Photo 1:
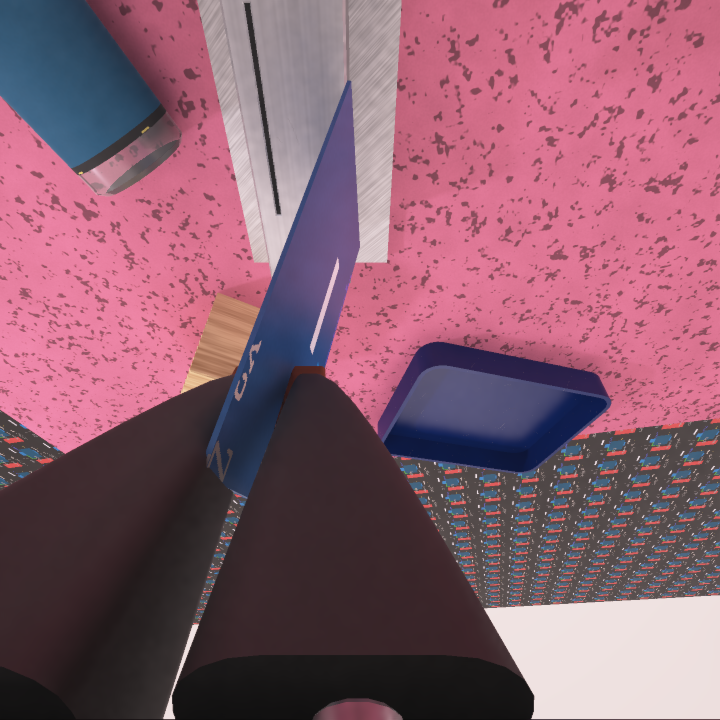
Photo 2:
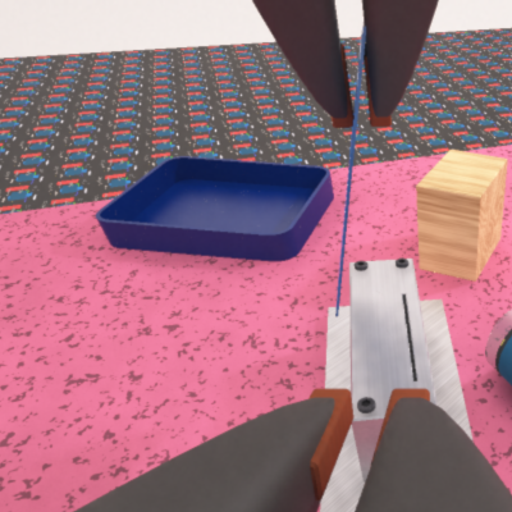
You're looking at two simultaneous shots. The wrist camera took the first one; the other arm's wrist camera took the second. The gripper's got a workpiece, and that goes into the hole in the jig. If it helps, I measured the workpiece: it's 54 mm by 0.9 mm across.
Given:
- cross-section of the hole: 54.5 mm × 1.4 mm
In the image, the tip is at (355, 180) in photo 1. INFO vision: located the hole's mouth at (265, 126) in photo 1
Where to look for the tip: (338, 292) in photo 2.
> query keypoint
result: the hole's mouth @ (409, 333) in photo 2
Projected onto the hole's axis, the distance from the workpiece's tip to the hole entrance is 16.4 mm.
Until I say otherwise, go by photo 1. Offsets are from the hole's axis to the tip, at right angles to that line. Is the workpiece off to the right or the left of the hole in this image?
The right

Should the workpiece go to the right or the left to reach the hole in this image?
The left

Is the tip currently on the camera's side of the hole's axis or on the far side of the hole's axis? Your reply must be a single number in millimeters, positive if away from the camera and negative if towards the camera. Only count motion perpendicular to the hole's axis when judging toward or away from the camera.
0.5

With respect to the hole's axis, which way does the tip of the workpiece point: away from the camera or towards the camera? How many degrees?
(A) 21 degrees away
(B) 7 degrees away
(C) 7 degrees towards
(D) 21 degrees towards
D

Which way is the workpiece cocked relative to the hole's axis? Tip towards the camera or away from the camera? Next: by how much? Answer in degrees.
21 degrees towards
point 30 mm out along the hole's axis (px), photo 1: (246, 172)
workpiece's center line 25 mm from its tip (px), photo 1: (332, 252)
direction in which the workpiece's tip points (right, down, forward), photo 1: [0.22, -0.89, 0.40]
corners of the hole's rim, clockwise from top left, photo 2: (402, 294), (405, 294), (417, 378), (413, 379)
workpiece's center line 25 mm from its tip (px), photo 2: (344, 226)
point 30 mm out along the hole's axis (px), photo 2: (404, 269)
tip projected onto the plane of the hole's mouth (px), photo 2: (344, 325)
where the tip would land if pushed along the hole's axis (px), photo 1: (355, 155)

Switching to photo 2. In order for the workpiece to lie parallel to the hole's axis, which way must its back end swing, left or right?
left
